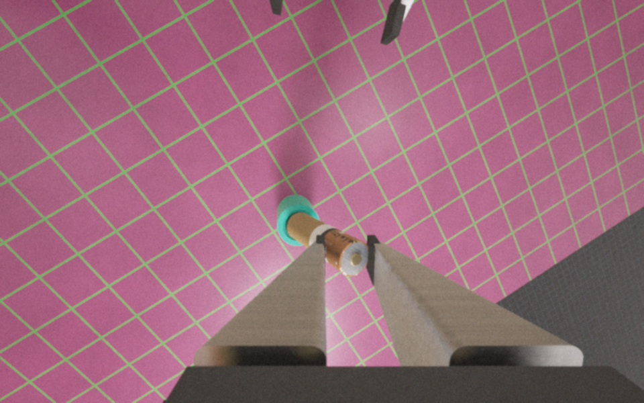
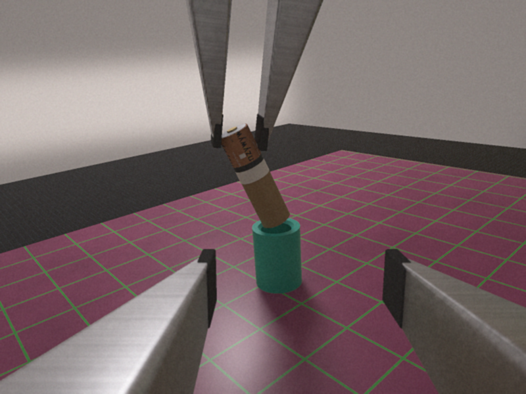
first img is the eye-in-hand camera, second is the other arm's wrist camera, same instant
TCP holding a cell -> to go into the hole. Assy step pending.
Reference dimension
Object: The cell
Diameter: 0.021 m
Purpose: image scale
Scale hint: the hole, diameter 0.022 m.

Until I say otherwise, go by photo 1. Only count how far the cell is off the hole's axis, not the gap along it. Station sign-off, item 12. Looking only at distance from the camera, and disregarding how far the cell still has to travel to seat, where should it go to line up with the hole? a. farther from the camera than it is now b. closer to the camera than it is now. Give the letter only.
a
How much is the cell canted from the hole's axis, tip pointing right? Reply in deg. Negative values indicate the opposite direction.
-20
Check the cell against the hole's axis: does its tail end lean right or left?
Right
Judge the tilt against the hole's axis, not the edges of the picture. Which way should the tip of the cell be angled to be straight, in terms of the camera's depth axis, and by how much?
Away from the camera, 6°
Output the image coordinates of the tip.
(299, 225)
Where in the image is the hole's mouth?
(298, 225)
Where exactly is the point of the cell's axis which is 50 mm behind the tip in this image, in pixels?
(335, 246)
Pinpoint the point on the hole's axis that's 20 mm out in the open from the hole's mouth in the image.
(301, 233)
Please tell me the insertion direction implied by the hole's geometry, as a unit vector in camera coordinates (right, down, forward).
[-0.17, -0.20, 0.97]
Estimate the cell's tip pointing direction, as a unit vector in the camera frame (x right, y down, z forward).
[-0.51, -0.18, 0.84]
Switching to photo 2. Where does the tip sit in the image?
(276, 219)
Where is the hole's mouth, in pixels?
(276, 226)
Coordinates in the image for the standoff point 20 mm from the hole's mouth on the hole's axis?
(274, 199)
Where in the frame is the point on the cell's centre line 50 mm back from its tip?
(245, 157)
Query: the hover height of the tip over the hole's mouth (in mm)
5.6 mm
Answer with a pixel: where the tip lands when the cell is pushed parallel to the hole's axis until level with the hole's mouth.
(276, 227)
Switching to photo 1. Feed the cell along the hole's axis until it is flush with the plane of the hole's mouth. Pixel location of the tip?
(298, 223)
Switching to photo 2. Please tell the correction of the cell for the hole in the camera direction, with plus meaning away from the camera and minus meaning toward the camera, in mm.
+1.7 mm
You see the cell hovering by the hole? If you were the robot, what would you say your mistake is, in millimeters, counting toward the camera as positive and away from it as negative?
+1.7 mm
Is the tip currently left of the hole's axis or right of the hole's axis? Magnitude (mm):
Right, 0.5 mm
